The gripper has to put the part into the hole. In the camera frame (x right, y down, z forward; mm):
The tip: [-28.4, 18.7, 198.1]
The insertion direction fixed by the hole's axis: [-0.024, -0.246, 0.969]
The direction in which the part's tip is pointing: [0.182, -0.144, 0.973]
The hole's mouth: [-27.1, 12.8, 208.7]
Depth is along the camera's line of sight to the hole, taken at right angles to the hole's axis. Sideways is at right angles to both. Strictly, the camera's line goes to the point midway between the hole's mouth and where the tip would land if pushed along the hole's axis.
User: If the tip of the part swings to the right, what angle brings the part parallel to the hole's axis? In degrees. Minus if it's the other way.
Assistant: -13

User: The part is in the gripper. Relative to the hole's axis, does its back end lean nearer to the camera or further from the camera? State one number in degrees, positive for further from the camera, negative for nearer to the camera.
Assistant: -1

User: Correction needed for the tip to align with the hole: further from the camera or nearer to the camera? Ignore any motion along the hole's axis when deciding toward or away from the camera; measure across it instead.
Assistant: Nearer

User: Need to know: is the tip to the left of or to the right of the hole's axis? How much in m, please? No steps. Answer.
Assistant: Left, 0.0005 m
